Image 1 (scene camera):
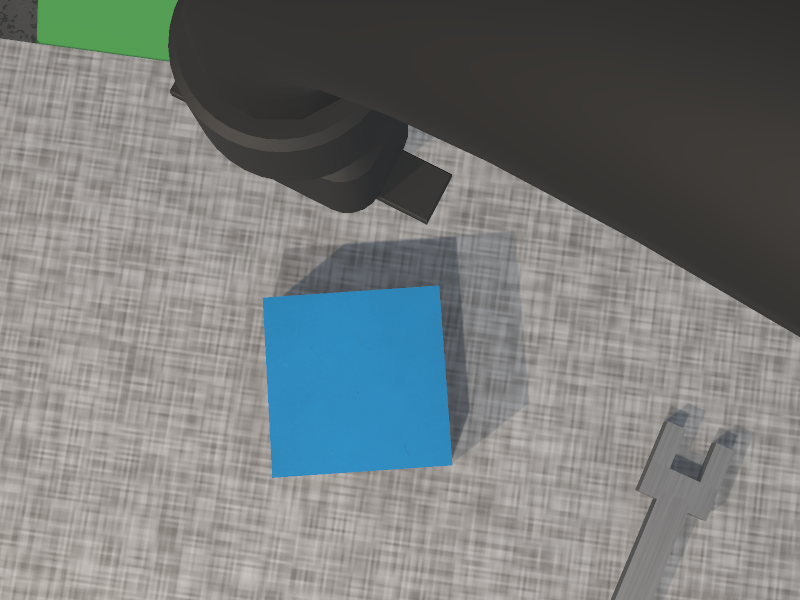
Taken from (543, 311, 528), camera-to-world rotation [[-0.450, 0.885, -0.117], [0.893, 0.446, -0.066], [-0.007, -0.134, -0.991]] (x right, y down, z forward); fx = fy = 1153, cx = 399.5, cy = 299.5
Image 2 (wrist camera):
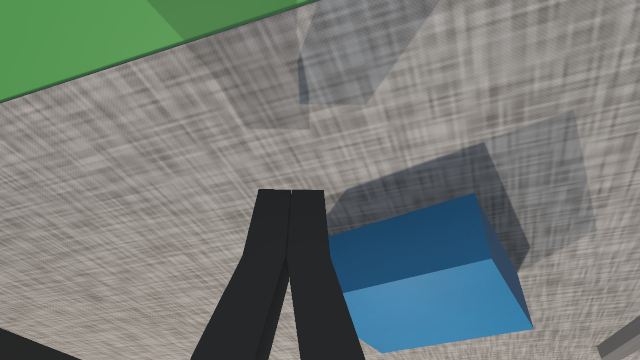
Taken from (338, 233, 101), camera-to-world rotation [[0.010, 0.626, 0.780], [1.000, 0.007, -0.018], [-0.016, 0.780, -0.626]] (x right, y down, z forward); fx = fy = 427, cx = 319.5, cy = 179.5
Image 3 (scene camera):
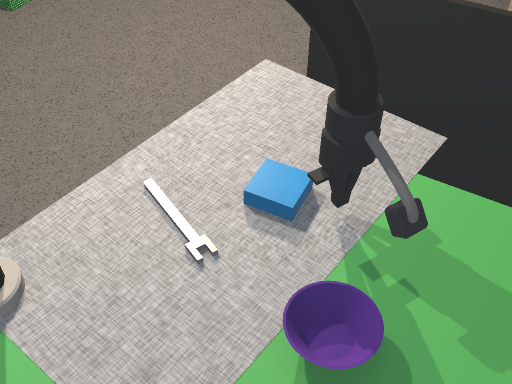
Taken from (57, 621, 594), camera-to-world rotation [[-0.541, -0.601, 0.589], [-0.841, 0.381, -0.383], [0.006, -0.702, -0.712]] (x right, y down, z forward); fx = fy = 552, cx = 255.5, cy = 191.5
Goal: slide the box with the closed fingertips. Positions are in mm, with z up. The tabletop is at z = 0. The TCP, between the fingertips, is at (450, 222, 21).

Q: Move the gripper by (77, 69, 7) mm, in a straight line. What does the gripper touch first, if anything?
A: The box
